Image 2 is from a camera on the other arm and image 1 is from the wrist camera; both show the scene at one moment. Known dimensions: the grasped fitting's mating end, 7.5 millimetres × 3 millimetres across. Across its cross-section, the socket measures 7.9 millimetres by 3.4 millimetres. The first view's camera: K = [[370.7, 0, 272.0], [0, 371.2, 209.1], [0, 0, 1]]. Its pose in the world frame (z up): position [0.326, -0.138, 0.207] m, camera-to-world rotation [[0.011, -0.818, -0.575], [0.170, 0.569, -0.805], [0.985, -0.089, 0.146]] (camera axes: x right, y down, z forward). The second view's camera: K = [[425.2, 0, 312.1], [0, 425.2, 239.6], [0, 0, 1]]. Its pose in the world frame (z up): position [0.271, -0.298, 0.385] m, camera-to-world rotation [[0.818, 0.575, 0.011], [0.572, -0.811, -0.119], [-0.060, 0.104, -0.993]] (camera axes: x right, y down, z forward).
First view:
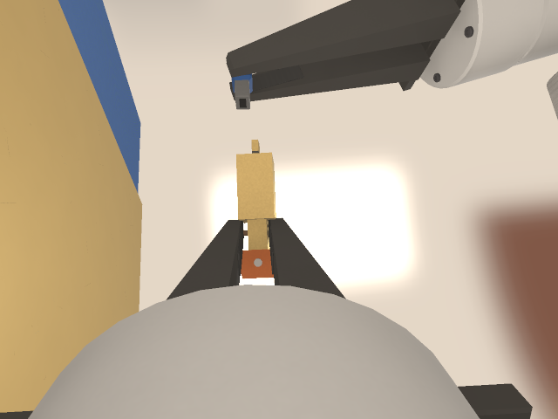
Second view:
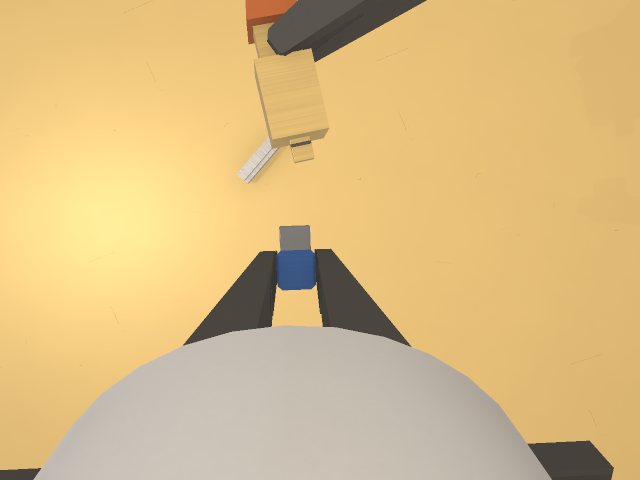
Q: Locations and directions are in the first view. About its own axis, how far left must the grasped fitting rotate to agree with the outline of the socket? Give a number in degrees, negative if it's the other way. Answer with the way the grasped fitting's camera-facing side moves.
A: -5
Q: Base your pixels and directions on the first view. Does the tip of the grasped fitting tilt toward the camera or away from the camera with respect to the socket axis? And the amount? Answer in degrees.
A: 11 degrees toward
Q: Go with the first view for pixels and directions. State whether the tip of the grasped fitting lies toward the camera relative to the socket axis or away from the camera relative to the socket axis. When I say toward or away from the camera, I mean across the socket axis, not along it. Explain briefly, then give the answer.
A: The first view: tip at [255, 141], socket at [242, 103]
The second view: tip at [304, 160], socket at [294, 225]
Let g be the gap along the axis, d the offset away from the first view's camera, and s the offset to the right in the first view
s ≈ 5.4 mm
In the first view it looks 17.0 mm out along the axis: 0.83 g + 0.55 d - 0.01 s = 17.0
In the second view it looks 4.5 mm across the axis (right is positive): -1.0 d - 0.03 s = 4.5
Solving: g = 23.6 mm, d = -4.7 mm
Answer: Toward
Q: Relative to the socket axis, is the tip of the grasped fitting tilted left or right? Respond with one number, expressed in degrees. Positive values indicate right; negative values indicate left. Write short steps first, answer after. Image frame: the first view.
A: Tip at [255, 141]
50 mm back along its center line: [259, 251]
If it were straight, that would be at [259, 249]
The difference has a component of 0.2 px right
At about 2.32 px/mm, that's 0.2 / 2.32 = 0.1 mm
Its back end leans asin(0.1 / 50) = 0° that way
Answer: 0
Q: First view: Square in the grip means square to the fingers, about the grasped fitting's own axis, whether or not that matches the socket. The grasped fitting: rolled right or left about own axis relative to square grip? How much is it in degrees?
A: 5 degrees left
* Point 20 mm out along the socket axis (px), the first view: [243, 140]
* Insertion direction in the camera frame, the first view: [-0.05, -0.95, 0.30]
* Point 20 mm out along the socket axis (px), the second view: [292, 172]
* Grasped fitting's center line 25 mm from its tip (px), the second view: [288, 93]
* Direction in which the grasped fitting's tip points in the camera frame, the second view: [0.23, 0.97, 0.02]
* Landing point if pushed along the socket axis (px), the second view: [306, 225]
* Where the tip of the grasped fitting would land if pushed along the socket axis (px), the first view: [253, 97]
